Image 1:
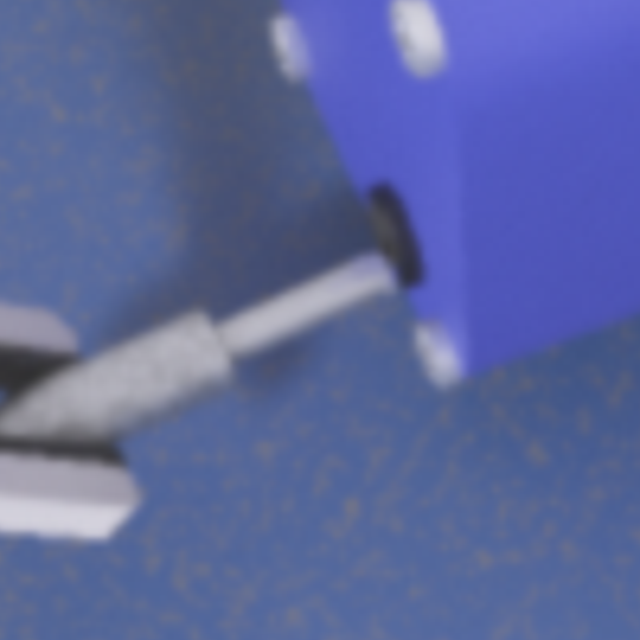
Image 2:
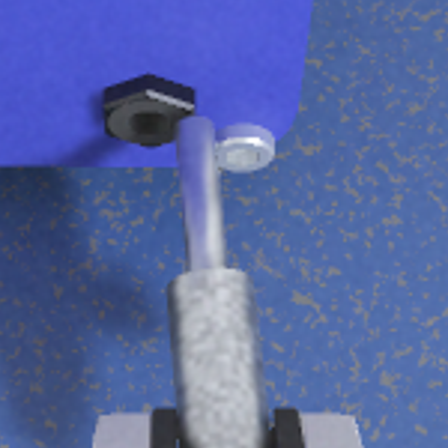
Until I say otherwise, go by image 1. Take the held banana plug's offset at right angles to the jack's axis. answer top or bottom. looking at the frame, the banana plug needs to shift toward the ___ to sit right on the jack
top
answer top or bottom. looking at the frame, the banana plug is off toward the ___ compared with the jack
bottom
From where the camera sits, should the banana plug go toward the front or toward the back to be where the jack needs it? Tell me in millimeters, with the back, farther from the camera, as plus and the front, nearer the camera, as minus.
+4.0 mm
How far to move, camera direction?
4.0 mm away from the camera.
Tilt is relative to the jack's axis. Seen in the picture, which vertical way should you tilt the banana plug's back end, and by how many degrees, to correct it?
Up, 5.2°
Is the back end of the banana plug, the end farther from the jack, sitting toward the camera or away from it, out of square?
Toward the camera
